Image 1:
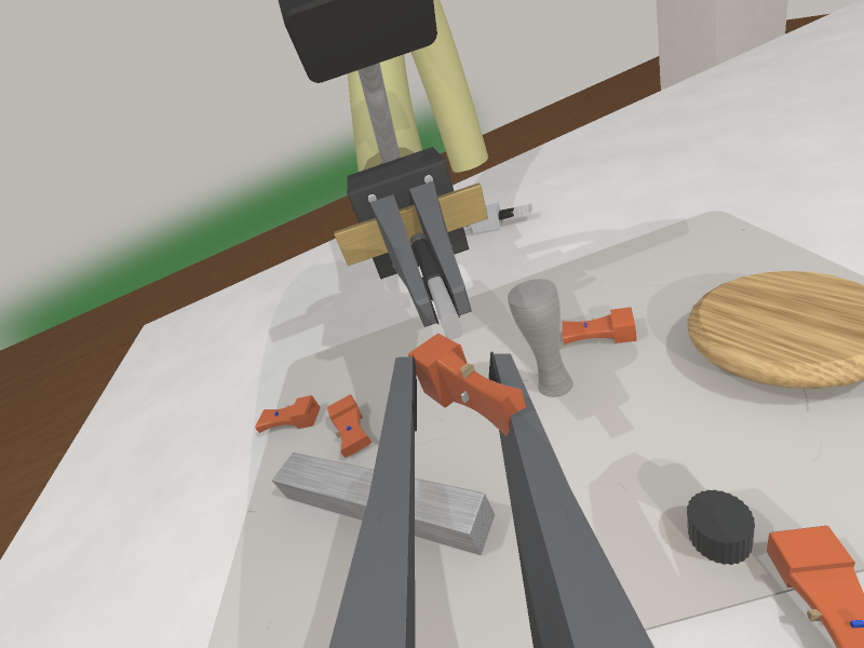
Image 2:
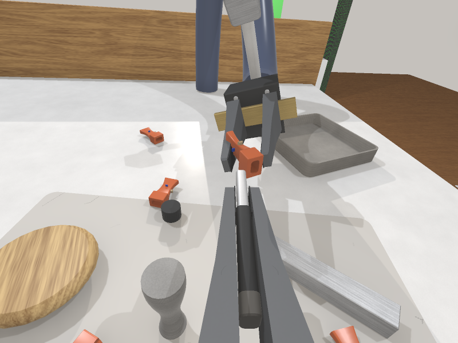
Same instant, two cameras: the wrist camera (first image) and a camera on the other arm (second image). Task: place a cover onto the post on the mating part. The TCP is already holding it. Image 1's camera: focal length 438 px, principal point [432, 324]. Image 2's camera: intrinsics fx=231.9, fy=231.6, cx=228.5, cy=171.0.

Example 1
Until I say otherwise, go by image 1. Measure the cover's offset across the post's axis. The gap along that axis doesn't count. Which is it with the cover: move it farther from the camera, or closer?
Move it closer to the camera, 2 mm.
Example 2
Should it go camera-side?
Yes.
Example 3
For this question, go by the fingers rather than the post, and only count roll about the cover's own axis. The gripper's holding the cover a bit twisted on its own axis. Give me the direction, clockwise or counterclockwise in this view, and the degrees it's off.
Counterclockwise, 20°
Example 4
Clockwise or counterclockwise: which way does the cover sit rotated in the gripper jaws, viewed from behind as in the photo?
Counterclockwise
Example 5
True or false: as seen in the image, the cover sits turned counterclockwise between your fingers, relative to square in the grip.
True
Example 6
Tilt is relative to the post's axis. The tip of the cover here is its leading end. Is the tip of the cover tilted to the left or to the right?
The tip is tilted to the left.
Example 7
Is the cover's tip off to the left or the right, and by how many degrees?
The left, 26°
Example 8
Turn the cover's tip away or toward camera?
toward
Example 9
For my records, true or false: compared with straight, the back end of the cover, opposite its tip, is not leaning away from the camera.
True
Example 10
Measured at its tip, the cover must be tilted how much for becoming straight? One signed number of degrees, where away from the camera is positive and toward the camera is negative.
-2°
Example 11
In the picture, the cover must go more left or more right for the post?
More right
